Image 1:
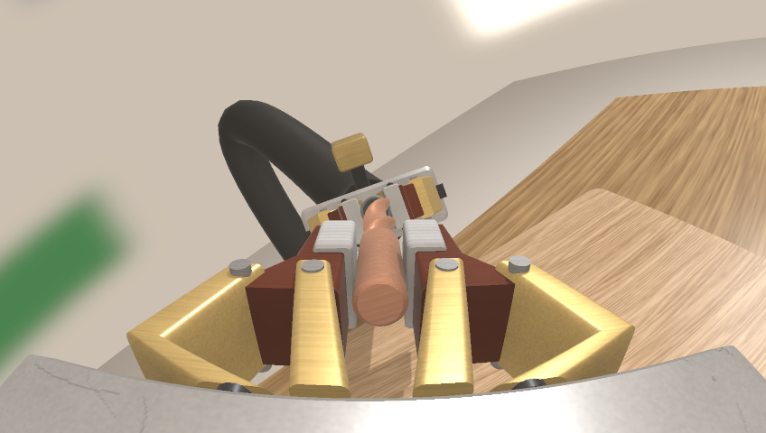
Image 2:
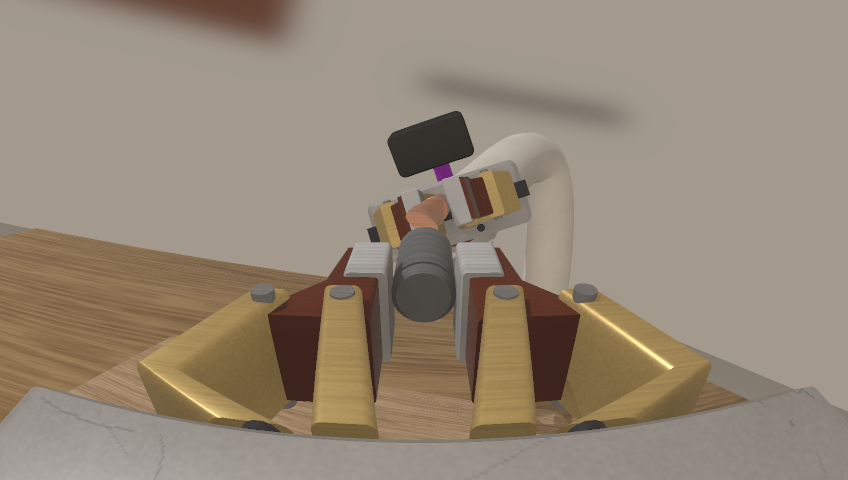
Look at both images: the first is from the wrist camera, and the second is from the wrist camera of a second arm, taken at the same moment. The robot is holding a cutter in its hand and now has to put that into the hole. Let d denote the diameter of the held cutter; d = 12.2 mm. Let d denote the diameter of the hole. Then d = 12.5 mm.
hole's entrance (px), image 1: (375, 210)
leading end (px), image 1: (379, 209)
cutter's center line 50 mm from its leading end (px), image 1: (379, 247)
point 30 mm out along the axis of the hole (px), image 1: (375, 210)
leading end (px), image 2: (421, 222)
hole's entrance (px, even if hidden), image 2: (425, 251)
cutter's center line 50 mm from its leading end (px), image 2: (434, 210)
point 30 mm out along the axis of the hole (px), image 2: (426, 216)
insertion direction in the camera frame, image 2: [-0.02, 0.38, -0.93]
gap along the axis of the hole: 2.38 cm
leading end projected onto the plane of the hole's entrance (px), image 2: (419, 251)
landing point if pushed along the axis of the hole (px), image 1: (378, 209)

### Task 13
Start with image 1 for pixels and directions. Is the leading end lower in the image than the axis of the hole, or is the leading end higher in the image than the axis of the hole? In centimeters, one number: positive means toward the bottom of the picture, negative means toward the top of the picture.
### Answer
-0.05

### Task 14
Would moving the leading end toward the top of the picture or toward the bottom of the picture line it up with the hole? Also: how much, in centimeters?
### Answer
down, 0.05 cm

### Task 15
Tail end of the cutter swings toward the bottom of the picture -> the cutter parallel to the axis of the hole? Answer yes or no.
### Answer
no

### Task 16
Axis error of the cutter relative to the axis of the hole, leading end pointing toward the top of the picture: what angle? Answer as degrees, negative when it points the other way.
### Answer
14.4
